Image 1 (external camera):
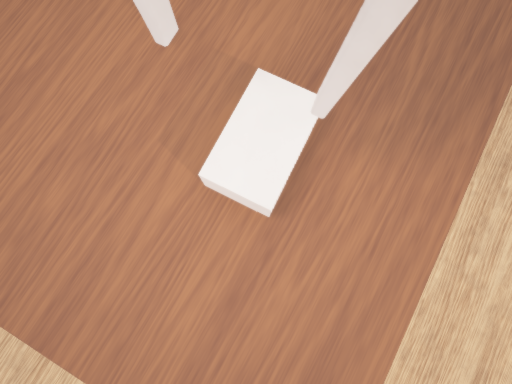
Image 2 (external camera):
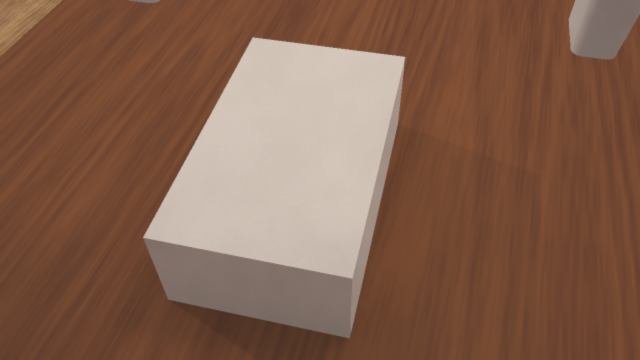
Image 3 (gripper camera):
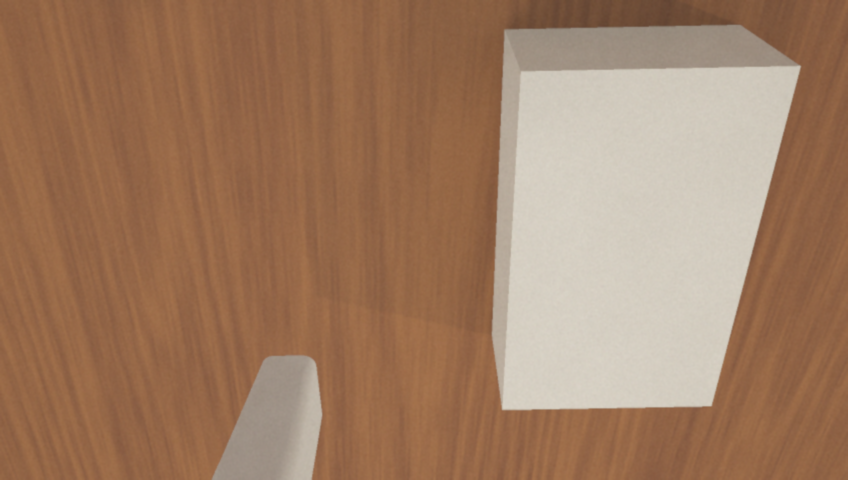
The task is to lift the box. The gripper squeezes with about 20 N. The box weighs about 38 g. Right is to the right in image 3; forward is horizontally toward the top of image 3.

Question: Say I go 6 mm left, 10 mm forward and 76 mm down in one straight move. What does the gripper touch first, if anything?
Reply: The box
